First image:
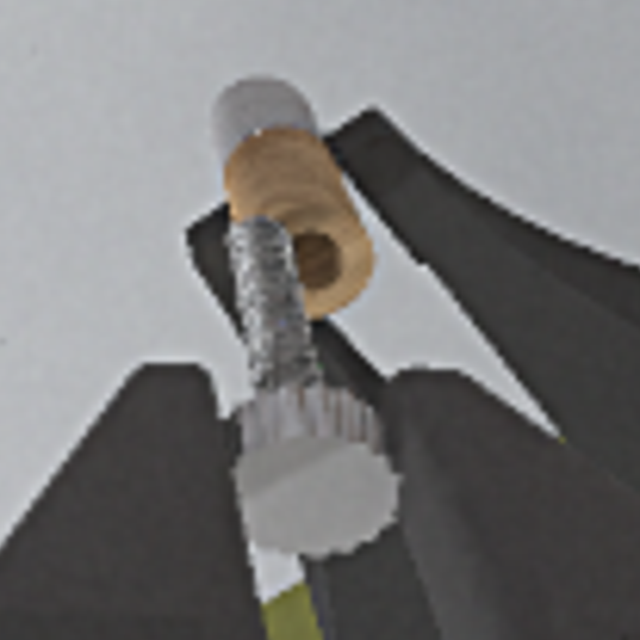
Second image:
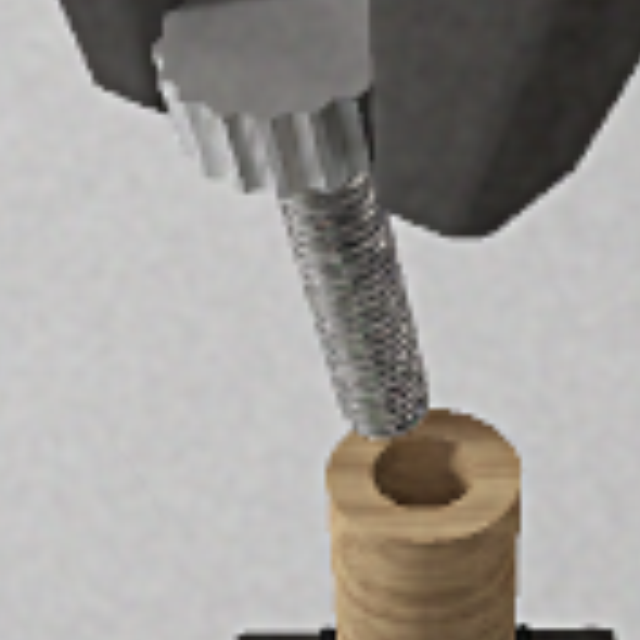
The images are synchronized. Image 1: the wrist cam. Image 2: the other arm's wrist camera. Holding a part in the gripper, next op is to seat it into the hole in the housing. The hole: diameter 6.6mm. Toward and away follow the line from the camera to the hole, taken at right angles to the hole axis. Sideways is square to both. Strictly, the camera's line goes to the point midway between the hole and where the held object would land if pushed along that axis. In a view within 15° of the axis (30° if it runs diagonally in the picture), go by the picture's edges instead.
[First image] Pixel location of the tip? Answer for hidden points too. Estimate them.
(258, 238)
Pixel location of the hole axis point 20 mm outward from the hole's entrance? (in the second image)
(420, 214)
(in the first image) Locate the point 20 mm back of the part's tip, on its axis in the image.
(287, 386)
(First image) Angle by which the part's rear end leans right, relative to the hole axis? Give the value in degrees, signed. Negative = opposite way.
-4.1
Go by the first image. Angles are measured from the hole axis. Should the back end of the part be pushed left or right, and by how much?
Right, 4.1°
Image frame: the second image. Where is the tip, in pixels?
(386, 405)
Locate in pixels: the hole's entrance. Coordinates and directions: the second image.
(423, 472)
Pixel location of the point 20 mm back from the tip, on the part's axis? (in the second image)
(330, 190)
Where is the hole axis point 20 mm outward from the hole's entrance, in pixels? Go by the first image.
(350, 371)
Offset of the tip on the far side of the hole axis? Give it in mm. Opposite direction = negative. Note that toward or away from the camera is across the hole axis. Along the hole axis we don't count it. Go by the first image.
-4.5
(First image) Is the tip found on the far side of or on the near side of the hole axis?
Near side
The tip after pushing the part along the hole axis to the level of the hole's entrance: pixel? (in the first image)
(257, 234)
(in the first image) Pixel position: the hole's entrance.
(310, 261)
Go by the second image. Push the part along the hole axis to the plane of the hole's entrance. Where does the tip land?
(386, 414)
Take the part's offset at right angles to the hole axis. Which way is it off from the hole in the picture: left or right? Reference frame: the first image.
Left
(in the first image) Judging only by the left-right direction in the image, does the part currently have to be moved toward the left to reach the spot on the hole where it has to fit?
No
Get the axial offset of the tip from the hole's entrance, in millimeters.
0.8
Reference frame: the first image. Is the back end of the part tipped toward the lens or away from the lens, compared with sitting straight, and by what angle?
Away from the lens, 12.1°
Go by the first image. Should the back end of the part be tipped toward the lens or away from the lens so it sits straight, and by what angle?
Toward the lens, 12.1°
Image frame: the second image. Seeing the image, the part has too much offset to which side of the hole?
The left
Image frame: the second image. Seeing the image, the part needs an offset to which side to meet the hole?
The right
